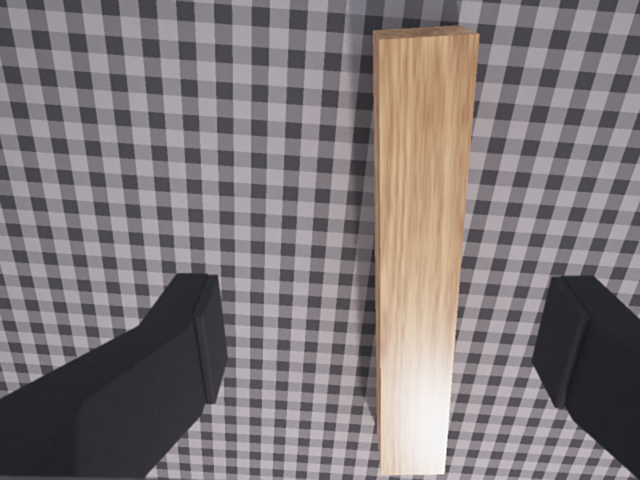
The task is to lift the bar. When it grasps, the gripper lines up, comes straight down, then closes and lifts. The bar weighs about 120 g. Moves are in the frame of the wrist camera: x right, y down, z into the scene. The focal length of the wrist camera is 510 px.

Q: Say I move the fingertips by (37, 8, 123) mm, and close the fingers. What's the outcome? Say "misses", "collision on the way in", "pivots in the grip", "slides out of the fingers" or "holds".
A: holds

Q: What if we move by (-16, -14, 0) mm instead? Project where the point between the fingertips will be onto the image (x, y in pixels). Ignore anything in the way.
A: (306, 253)

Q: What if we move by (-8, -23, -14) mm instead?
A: (348, 204)

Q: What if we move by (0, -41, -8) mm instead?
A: (385, 112)

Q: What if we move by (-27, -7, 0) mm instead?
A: (253, 285)
